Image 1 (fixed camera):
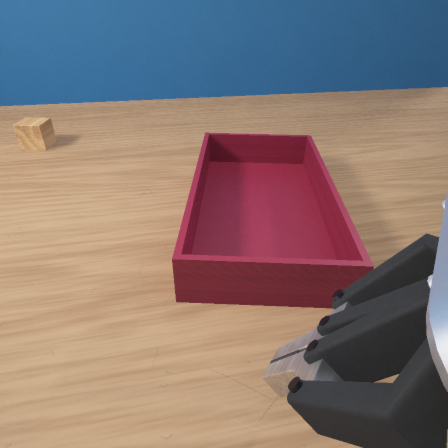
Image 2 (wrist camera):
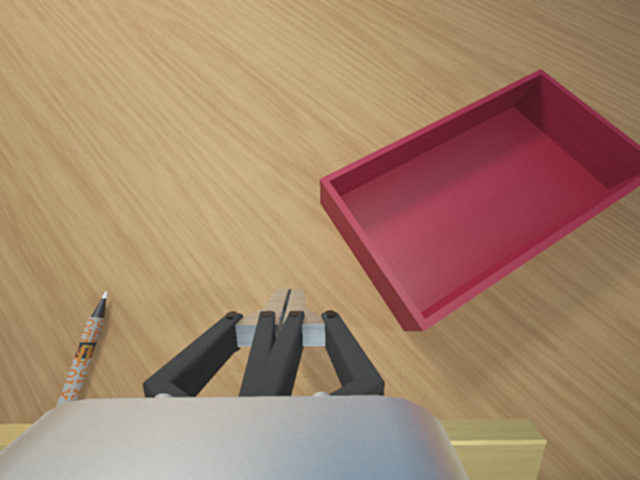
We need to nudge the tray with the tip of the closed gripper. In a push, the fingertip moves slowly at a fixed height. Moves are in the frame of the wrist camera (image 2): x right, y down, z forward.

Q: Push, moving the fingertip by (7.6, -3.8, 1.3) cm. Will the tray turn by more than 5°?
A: No.
